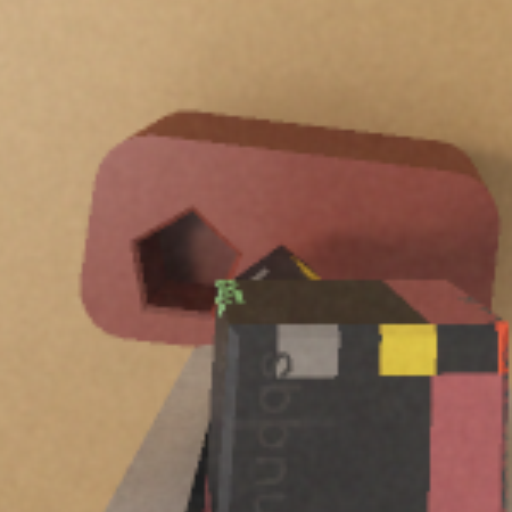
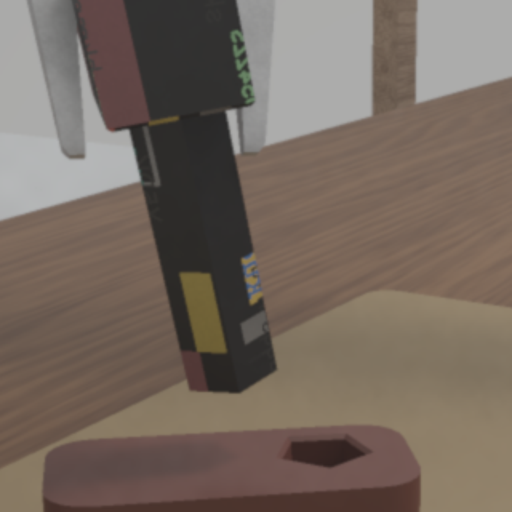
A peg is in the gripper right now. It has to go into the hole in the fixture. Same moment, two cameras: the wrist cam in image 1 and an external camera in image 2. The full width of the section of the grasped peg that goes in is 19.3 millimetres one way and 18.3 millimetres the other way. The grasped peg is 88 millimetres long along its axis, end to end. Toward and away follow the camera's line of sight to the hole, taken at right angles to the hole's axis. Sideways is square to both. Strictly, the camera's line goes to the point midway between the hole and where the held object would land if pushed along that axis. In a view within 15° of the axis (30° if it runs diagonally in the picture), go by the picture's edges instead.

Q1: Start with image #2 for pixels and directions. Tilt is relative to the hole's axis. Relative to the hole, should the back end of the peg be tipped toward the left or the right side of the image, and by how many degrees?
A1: Toward the right side, 9 degrees
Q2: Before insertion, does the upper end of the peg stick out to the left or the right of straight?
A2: left
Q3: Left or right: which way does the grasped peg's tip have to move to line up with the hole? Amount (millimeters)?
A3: right, 19.8 mm
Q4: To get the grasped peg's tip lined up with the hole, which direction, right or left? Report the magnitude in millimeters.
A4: right, 19.8 mm
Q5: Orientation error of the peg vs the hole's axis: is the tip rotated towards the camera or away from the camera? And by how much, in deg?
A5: away, 7°
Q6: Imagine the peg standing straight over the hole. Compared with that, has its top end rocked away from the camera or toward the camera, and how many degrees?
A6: Toward the camera, 7 degrees.
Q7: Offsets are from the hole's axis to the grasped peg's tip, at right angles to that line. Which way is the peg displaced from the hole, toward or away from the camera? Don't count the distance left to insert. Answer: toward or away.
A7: toward
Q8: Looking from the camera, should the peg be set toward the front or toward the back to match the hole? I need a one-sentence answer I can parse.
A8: It should be set toward the back.
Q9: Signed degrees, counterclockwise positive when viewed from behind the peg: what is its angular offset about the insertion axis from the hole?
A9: +4
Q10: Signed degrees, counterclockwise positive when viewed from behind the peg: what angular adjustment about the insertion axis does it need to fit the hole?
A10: -4
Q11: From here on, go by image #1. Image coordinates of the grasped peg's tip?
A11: [278, 304]
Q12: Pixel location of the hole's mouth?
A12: [184, 266]
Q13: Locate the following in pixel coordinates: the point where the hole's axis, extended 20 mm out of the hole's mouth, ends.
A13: [163, 296]
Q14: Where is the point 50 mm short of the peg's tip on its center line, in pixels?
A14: [316, 379]
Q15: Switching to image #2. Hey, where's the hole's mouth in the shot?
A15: [322, 449]
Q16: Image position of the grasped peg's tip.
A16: [231, 374]
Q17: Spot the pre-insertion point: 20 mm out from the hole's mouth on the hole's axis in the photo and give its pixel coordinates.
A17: [322, 365]
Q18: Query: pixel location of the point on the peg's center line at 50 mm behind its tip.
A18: [184, 154]
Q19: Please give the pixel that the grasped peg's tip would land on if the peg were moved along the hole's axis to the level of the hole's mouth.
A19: [233, 455]
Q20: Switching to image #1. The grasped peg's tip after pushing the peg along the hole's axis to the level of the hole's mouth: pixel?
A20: [287, 275]
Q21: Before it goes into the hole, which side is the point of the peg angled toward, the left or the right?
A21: It's angled toward the left.
